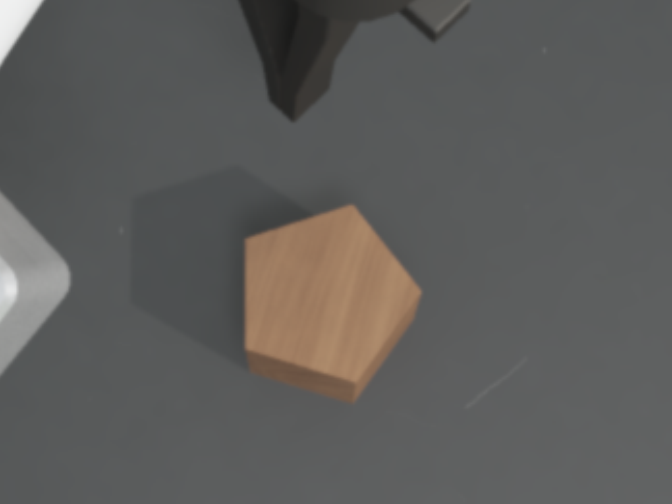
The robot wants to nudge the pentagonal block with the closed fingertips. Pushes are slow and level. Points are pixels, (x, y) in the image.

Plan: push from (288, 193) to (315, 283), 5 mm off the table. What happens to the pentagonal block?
It slides along with almost no turn.
